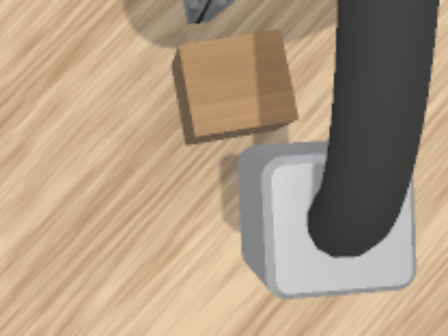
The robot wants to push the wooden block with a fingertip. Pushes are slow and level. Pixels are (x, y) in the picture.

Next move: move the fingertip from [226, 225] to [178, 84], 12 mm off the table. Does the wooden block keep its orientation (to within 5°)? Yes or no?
No
